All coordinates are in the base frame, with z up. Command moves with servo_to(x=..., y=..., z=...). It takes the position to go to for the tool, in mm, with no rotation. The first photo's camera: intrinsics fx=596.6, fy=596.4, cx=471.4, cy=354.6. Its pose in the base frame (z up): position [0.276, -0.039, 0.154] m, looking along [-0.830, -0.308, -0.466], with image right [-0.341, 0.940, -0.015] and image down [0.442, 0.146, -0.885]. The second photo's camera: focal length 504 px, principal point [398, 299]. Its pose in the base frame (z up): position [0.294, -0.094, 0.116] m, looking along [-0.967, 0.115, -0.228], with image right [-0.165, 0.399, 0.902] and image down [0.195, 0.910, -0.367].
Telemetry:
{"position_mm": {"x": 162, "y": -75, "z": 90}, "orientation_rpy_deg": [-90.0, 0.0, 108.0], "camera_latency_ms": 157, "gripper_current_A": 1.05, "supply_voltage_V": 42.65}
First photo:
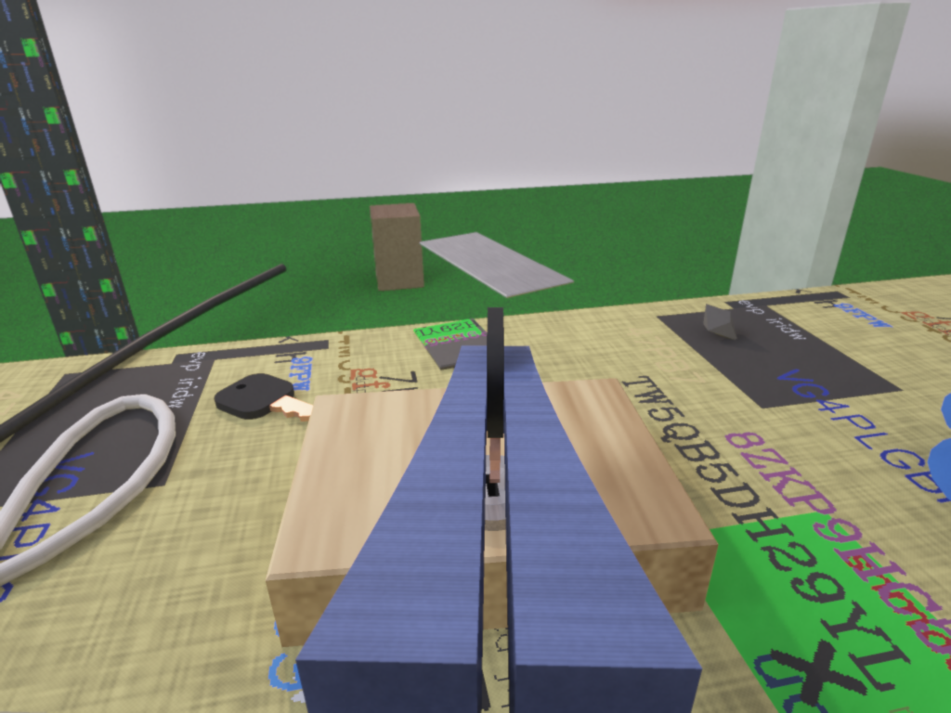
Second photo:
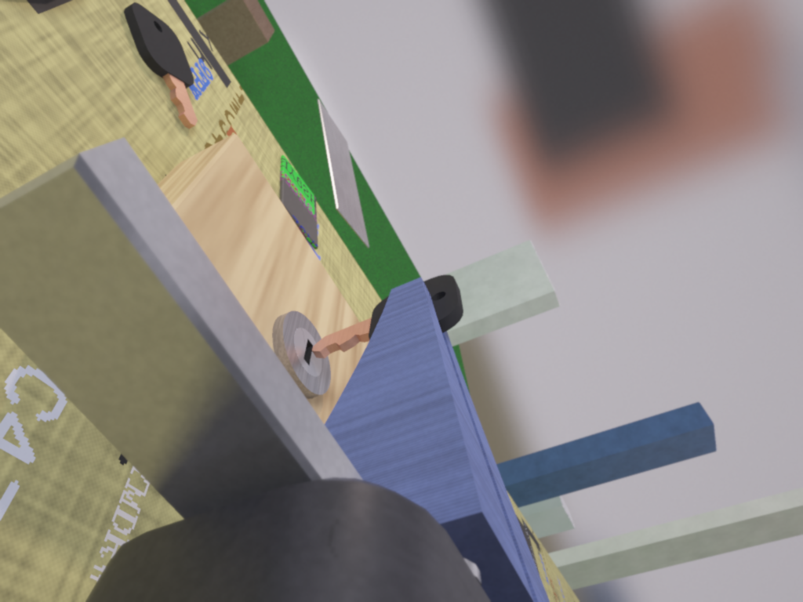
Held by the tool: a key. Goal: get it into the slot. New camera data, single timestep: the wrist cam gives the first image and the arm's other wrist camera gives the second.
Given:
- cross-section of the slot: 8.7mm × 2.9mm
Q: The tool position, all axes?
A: {"x": 162, "y": -75, "z": 90}
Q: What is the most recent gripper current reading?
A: 1.05 A
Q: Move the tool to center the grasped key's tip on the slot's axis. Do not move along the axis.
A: servo_to(x=162, y=-76, z=90)
